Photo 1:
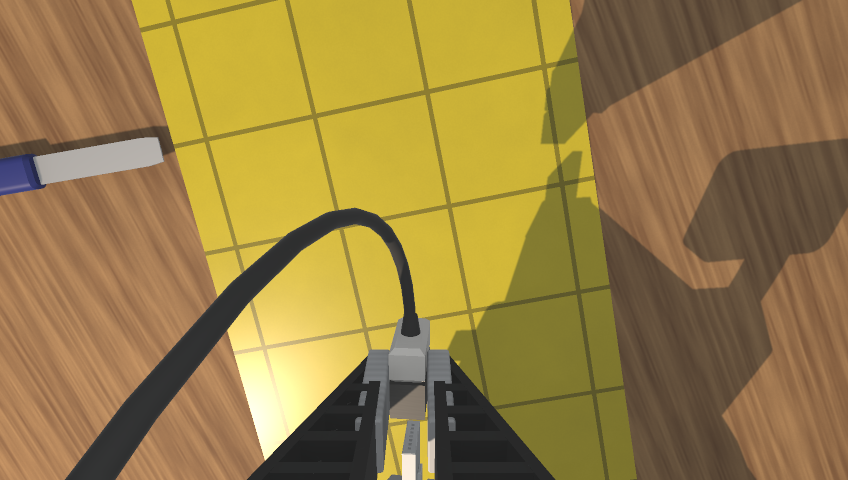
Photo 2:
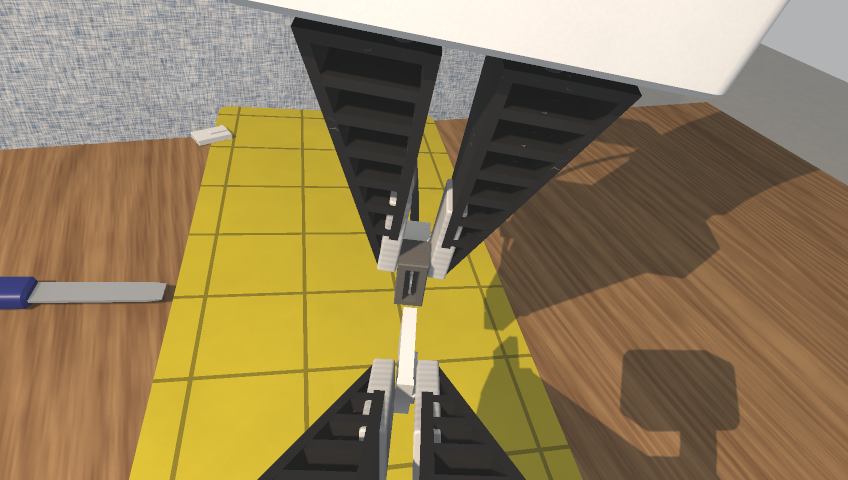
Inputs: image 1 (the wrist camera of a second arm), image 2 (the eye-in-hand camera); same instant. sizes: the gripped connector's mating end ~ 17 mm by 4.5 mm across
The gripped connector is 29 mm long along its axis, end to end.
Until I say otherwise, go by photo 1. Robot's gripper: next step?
It's lined up and straight, so slide it straight in.
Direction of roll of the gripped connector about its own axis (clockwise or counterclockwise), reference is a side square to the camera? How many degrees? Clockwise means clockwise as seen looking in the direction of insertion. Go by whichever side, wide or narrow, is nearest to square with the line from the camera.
6.1° counterclockwise
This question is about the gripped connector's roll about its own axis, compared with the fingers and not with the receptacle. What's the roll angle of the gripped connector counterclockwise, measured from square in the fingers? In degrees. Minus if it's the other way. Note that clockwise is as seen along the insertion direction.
-5.2
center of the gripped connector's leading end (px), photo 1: (411, 436)
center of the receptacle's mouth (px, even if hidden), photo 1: (411, 397)
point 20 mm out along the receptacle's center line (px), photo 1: (411, 447)
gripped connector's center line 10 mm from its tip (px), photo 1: (411, 460)
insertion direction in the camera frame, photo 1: [0.00, -0.95, -0.30]
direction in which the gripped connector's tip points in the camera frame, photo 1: [0.00, -0.95, -0.30]
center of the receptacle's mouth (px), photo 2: (410, 286)
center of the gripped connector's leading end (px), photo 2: (408, 321)
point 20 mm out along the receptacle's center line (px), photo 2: (407, 333)
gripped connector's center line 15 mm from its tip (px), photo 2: (405, 360)
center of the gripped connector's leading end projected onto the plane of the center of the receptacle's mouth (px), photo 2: (410, 286)
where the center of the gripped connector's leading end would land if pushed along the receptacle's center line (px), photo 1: (411, 397)
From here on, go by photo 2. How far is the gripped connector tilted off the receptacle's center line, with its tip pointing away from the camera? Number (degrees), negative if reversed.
0.0
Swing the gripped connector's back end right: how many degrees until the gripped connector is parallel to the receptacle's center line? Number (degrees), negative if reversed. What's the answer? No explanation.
0.0
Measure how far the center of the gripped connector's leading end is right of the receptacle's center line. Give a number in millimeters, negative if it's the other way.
0.0
